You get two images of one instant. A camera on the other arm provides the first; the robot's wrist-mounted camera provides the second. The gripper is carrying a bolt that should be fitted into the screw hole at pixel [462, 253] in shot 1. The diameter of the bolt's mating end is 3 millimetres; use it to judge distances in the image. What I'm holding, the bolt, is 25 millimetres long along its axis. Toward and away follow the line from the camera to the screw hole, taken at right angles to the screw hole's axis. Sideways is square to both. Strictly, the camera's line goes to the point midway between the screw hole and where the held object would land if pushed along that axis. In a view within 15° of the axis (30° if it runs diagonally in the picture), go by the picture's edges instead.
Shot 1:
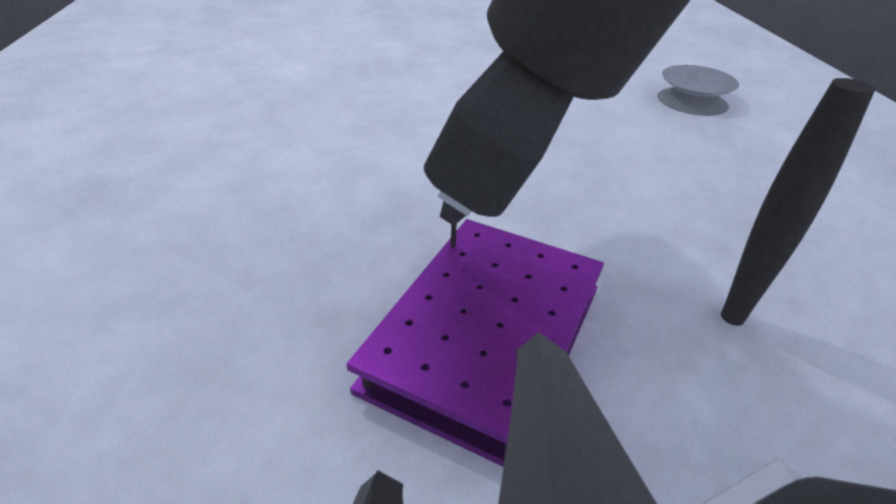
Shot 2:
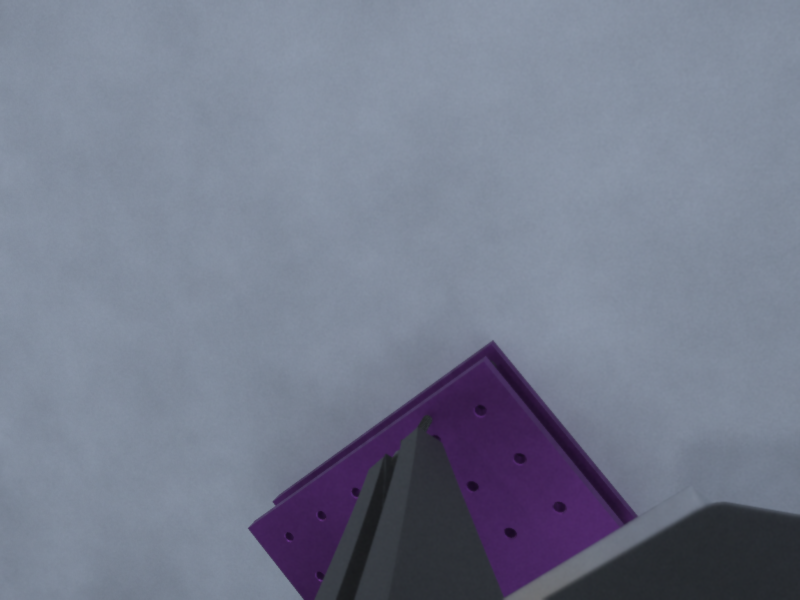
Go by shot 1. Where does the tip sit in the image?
x=453, y=245
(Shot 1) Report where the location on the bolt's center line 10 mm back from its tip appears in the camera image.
x=453, y=230
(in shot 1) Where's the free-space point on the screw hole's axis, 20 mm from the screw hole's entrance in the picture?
x=464, y=221
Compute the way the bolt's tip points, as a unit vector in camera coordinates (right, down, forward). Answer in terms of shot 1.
[-0.03, 0.77, 0.63]
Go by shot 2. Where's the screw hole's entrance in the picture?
x=435, y=440
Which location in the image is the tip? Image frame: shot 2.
x=427, y=419
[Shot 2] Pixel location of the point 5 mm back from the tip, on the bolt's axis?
x=423, y=427
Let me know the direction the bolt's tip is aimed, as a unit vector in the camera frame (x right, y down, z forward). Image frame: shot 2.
[0.31, -0.21, 0.93]
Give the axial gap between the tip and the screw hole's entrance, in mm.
0.4 mm
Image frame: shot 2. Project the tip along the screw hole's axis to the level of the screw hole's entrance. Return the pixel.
x=427, y=418
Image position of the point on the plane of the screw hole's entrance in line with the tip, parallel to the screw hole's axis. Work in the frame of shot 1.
x=453, y=246
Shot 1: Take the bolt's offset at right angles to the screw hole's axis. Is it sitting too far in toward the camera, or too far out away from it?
Too far out away from it
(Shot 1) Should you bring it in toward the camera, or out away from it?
In toward the camera
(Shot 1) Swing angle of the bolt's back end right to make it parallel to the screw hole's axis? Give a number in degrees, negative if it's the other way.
0
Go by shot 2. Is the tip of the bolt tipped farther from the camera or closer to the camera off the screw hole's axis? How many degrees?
0°
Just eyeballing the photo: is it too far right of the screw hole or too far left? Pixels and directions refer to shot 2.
It's too far left.
